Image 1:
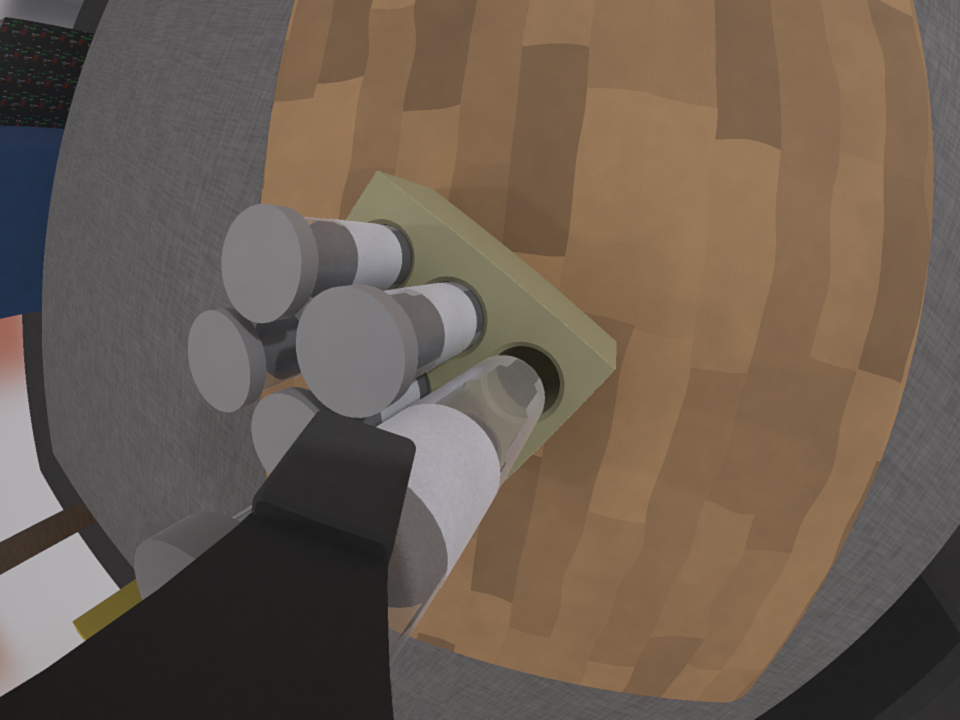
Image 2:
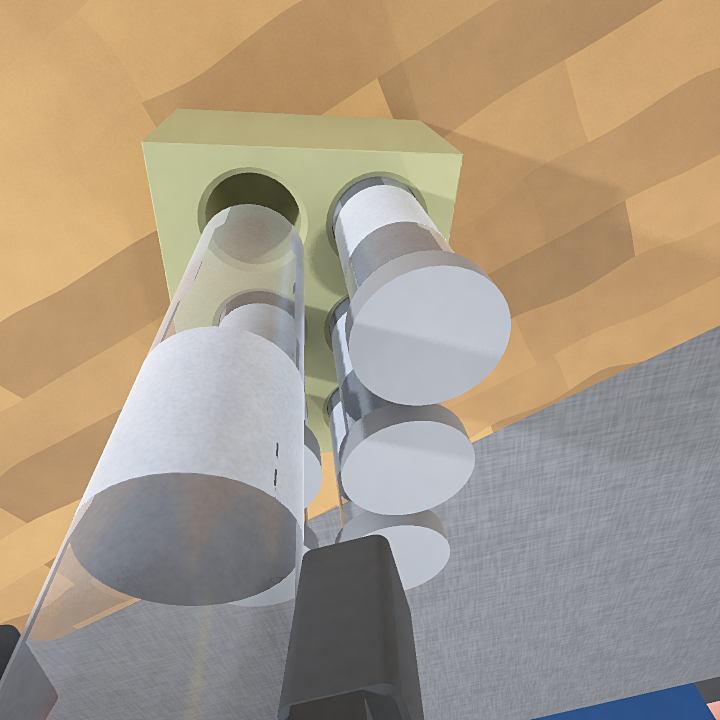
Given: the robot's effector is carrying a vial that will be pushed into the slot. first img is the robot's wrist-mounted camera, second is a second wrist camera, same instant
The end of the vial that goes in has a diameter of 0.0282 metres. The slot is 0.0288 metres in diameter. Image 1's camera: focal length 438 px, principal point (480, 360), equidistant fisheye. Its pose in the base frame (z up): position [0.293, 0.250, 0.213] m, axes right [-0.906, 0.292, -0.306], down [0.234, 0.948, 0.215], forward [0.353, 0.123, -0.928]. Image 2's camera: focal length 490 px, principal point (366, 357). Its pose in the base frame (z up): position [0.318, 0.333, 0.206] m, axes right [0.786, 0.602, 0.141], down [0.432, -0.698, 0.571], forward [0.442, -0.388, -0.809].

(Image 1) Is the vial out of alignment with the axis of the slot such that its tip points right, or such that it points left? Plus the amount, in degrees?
1 degree left
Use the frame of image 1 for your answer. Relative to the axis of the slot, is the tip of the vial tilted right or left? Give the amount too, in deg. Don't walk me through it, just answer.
1 degree left
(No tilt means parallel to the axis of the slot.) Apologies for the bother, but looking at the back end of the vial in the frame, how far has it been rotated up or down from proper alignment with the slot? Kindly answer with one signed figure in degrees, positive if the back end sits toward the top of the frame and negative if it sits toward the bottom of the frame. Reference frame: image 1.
+2°
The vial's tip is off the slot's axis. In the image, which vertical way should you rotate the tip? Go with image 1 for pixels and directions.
Up
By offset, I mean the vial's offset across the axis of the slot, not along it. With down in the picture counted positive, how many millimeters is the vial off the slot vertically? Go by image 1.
-0.9 mm
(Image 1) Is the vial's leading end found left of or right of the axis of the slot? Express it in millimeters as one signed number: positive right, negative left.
-2.0
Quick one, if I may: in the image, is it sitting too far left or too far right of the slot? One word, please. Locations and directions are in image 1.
left
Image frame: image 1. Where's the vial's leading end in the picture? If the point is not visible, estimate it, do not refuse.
(504, 395)
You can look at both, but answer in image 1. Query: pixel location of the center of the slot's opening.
(521, 384)
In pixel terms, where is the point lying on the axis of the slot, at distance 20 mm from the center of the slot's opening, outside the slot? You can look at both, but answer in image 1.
(508, 400)
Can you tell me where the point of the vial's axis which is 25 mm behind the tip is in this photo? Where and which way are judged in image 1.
(483, 417)
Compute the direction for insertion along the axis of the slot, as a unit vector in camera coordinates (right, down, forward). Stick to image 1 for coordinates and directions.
[0.31, -0.21, 0.93]
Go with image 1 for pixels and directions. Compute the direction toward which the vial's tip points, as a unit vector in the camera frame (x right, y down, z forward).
[0.29, -0.18, 0.94]
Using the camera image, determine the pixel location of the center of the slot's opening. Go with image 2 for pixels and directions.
(253, 223)
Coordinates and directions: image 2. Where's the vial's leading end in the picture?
(253, 253)
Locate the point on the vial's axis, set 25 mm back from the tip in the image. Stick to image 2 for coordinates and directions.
(244, 296)
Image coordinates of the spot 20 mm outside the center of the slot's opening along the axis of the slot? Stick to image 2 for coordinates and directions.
(250, 248)
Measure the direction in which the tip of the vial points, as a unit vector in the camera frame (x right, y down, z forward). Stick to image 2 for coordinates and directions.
[-0.10, -0.58, 0.81]
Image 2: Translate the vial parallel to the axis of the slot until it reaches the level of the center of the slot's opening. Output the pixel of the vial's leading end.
(256, 229)
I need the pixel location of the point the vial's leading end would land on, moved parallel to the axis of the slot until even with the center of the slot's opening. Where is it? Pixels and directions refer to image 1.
(516, 381)
